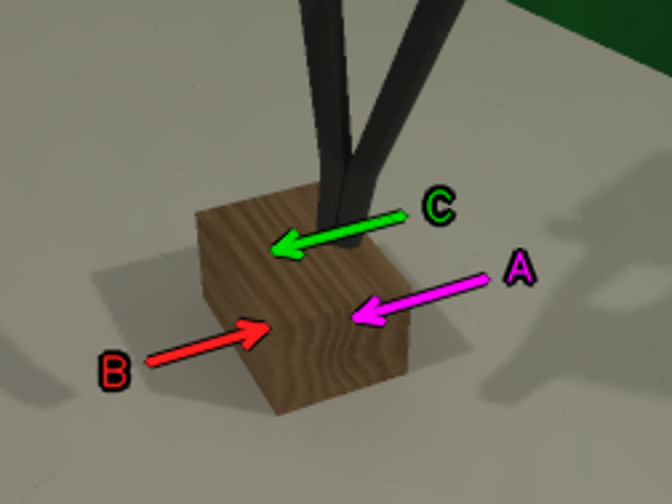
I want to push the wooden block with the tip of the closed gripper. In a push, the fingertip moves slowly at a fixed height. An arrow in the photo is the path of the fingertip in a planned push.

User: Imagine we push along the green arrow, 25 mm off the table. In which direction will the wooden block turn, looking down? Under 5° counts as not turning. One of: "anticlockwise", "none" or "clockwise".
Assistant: anticlockwise
